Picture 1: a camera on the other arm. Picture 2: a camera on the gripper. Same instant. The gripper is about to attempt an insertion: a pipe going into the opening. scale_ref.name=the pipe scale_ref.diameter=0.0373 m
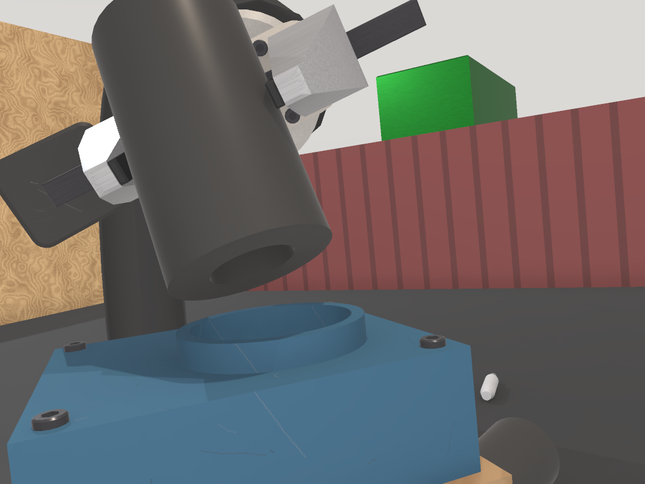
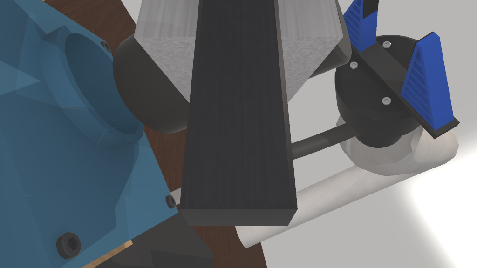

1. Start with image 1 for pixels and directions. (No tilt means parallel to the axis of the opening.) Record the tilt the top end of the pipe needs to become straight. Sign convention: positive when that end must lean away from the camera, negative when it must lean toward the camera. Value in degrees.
-22°
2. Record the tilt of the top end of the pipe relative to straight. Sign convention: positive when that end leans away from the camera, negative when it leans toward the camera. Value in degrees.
22°
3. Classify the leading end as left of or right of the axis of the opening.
Left
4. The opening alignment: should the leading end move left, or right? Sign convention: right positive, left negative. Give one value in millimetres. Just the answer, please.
2.9
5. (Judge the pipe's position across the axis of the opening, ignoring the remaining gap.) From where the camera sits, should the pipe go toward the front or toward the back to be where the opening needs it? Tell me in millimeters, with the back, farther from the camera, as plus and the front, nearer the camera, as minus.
+9.3 mm
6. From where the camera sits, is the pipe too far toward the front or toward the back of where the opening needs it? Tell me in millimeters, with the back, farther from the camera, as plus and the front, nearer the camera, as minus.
-9.3 mm
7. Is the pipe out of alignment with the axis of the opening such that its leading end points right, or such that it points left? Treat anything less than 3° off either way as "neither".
Right
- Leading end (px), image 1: (253, 265)
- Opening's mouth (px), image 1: (271, 319)
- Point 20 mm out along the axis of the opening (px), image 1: (262, 235)
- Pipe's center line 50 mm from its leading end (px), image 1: (185, 81)
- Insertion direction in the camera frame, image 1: [0.10, 0.99, 0.05]
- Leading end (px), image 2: (157, 84)
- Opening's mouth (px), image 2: (107, 84)
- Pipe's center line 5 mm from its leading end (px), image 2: (167, 79)
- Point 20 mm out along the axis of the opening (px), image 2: (157, 58)
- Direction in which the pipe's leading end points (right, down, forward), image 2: [-0.81, 0.29, 0.51]
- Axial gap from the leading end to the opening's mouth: 14.1 mm
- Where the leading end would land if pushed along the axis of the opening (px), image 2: (124, 101)
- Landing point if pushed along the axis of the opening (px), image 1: (259, 329)
